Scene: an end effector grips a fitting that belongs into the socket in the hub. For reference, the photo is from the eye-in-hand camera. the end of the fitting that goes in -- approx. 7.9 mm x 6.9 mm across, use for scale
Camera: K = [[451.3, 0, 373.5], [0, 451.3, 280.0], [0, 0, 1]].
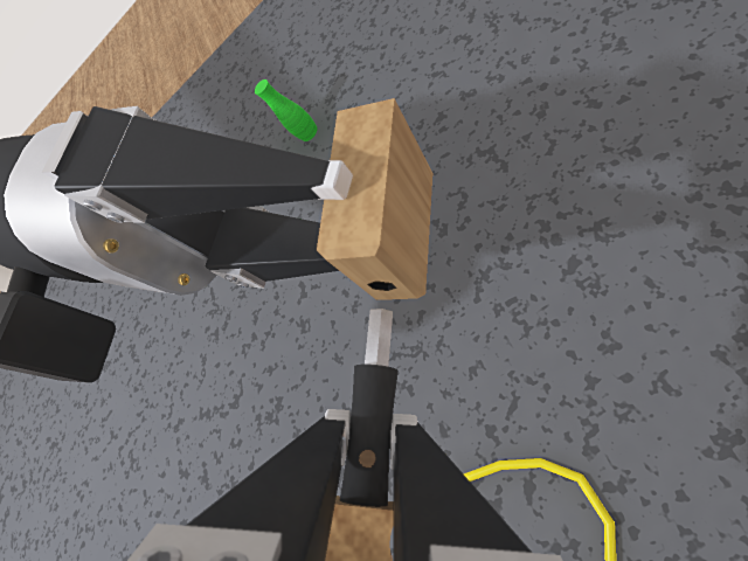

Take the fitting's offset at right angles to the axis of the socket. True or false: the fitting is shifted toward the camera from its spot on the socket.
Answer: False
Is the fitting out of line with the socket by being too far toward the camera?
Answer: No
